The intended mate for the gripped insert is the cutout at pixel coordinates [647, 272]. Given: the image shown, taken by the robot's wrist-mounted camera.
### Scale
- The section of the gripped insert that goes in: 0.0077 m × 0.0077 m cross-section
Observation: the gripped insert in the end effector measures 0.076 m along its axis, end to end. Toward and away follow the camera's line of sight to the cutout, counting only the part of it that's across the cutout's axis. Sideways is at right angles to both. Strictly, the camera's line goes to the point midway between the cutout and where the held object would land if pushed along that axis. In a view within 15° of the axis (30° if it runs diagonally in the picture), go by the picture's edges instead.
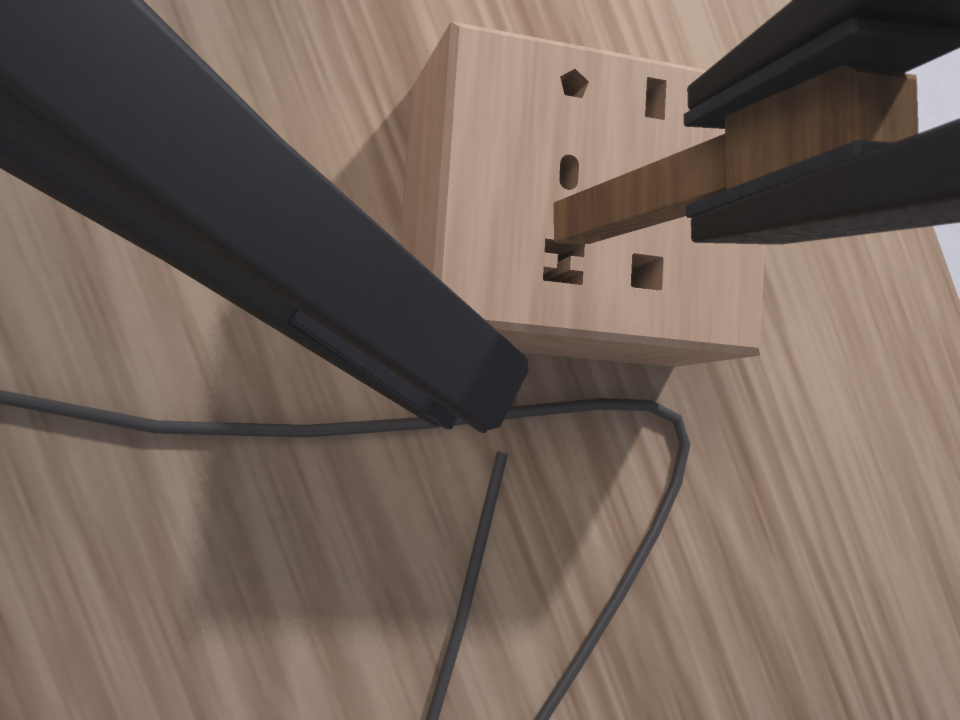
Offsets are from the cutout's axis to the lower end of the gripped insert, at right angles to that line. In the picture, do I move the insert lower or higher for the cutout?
Move it lower in the picture.
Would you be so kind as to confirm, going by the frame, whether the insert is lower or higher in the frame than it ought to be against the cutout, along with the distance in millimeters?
Higher, 16 mm
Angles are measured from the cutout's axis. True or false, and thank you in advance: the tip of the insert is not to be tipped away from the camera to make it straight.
False
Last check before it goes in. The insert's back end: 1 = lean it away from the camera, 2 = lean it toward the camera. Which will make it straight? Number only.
2
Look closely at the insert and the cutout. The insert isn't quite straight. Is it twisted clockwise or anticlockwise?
anticlockwise
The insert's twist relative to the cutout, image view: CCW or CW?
CCW
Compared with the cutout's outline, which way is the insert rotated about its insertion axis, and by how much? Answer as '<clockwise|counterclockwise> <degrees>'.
counterclockwise 5.9
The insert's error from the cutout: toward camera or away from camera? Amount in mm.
Toward camera, 29 mm.
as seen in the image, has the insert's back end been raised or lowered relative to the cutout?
it's been lowered.
